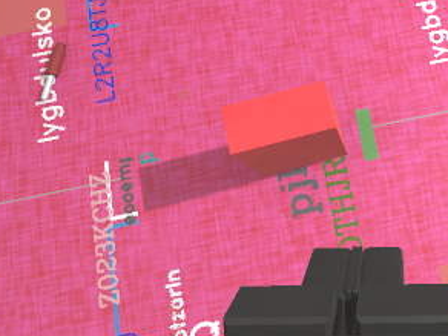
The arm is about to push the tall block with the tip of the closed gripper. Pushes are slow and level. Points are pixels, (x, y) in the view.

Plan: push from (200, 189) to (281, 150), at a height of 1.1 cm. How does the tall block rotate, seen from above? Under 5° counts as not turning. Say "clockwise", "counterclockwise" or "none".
none
